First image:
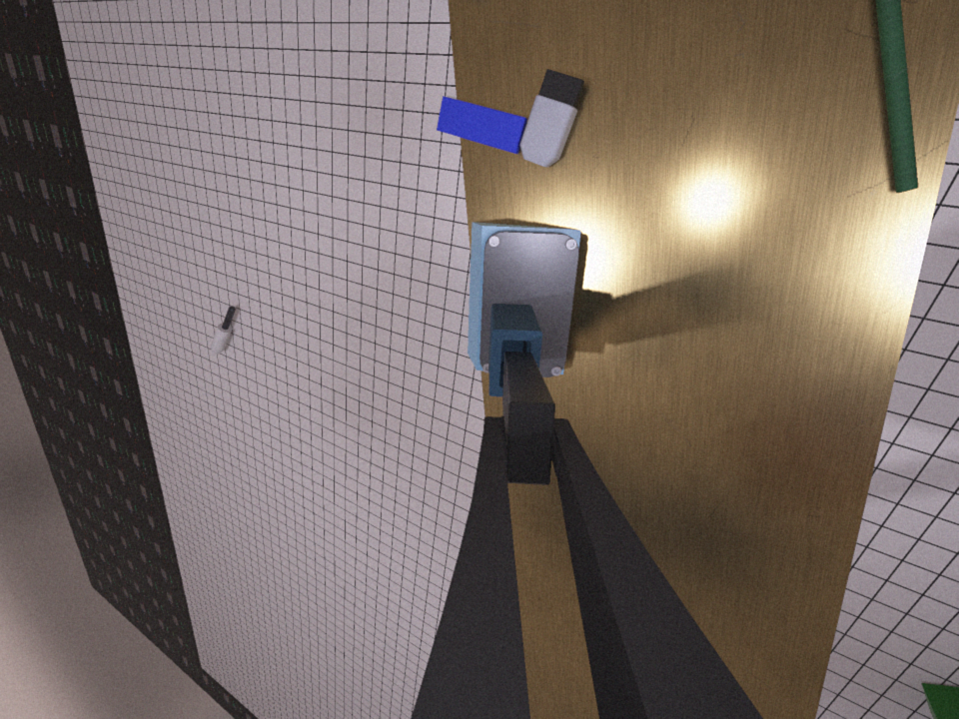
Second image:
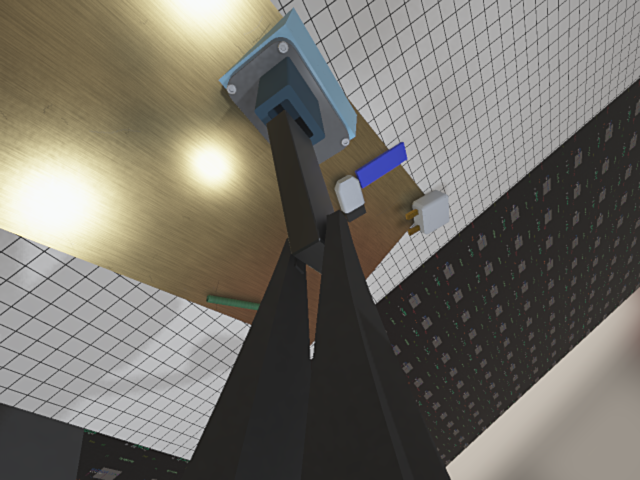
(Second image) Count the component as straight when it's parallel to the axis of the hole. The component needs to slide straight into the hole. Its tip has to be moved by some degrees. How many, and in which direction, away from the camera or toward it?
8 degrees, away from the camera.
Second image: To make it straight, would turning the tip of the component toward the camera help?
No
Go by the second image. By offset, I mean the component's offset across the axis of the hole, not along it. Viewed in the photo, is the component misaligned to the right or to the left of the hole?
Left
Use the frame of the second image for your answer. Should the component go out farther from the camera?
Yes
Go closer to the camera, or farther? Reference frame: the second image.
Farther.
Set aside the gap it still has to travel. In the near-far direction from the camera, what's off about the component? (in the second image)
It's too near the camera.
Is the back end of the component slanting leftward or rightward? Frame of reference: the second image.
It slants rightward.
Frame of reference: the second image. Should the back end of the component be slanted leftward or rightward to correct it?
It should be slanted leftward.
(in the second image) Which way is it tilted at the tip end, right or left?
left
